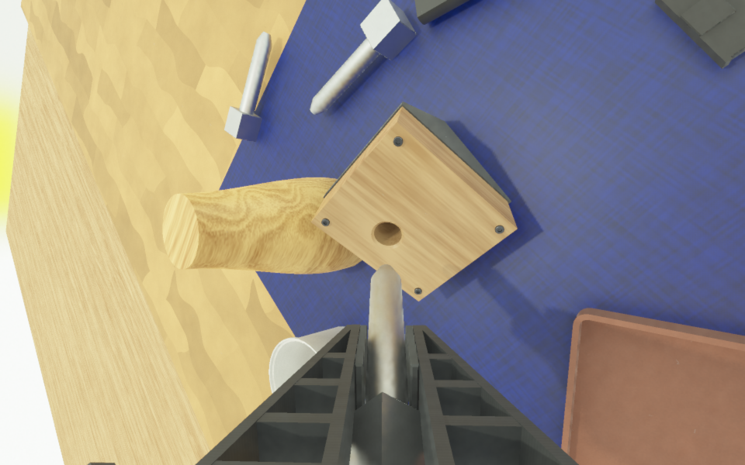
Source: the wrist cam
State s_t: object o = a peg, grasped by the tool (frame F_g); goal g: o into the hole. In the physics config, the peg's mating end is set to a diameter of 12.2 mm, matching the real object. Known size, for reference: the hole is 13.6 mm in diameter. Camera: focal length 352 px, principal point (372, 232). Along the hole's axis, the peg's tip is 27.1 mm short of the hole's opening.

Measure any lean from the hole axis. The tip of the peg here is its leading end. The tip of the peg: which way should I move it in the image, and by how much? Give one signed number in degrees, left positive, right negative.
-7°
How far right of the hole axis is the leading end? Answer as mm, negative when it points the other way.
2.3
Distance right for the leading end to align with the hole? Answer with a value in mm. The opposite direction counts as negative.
-2.3
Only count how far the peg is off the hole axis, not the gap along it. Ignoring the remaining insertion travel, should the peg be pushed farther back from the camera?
Yes.
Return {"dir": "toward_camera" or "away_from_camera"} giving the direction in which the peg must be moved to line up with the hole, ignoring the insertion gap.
{"dir": "away_from_camera"}
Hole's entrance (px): (387, 235)
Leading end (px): (385, 269)
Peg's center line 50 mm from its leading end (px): (386, 374)
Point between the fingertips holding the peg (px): (386, 344)
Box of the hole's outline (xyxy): [373, 223, 401, 247]
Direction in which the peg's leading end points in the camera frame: [0.03, -0.54, 0.84]
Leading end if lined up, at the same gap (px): (380, 270)
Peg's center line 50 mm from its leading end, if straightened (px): (366, 373)
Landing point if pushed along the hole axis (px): (392, 234)
